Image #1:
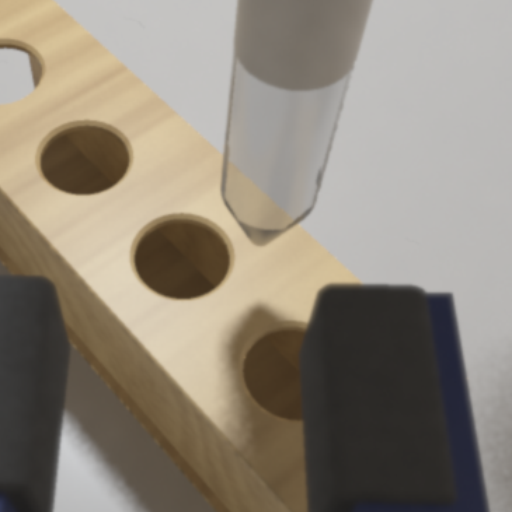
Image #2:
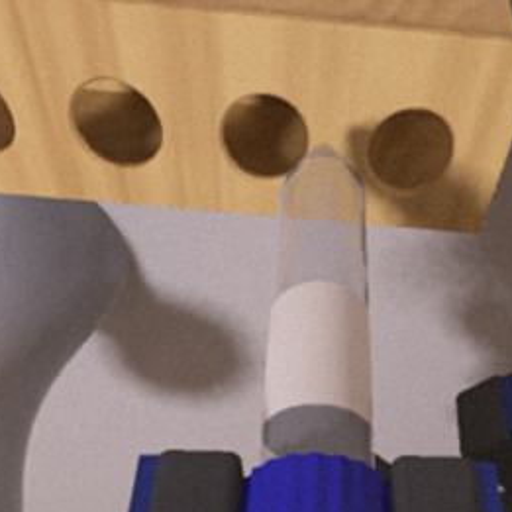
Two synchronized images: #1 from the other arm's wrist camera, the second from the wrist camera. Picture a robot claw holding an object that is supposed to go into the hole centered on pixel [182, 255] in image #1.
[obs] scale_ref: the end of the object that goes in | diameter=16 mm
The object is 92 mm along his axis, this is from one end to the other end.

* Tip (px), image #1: [260, 237]
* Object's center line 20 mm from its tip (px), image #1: [272, 167]
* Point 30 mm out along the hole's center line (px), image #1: [186, 156]
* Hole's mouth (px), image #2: [265, 141]
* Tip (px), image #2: [324, 151]
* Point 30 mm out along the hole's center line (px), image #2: [254, 229]
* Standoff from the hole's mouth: 14 mm
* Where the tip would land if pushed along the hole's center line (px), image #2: [325, 113]
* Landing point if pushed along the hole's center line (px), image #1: [252, 278]

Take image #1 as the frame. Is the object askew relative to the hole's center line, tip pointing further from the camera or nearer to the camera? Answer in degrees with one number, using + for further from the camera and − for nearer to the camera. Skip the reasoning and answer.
+1

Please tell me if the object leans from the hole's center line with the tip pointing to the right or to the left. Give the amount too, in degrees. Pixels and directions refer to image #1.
0°

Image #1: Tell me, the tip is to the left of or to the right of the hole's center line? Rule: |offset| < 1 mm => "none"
Right

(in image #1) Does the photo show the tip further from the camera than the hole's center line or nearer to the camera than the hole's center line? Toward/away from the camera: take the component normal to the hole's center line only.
Nearer

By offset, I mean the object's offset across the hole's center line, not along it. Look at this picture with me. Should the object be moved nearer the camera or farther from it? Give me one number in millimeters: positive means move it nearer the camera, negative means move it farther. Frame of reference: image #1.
-3 mm
